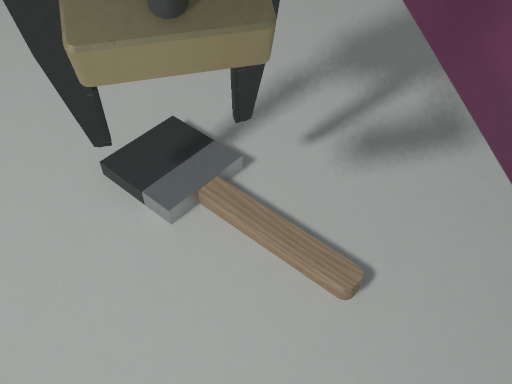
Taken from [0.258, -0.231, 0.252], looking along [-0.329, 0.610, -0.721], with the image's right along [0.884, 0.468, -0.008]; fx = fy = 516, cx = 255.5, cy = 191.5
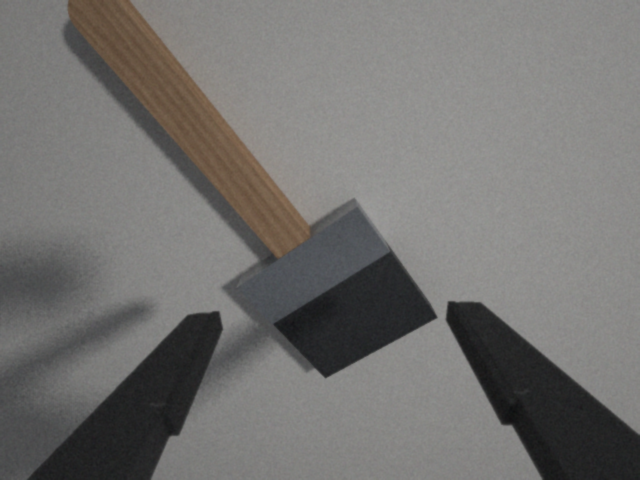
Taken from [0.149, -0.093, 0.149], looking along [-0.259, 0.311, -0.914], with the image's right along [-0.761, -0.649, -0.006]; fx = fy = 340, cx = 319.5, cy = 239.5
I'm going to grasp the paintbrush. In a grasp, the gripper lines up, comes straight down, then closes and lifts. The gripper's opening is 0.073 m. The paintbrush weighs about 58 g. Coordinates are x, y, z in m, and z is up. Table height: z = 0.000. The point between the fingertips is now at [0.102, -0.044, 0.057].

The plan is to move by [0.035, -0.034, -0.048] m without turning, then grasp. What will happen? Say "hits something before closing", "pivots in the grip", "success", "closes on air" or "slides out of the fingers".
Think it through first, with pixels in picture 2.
Open fingertips: [228, 146] and [412, 136]
Their height above the table: 0.010 m
Way in: a finger hits the paintbrush at [224, 138].
Answer: hits something before closing

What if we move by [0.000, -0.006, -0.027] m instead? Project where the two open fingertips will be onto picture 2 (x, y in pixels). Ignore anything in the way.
[248, 269] and [434, 260]

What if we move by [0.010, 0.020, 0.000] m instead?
[165, 340] and [381, 331]
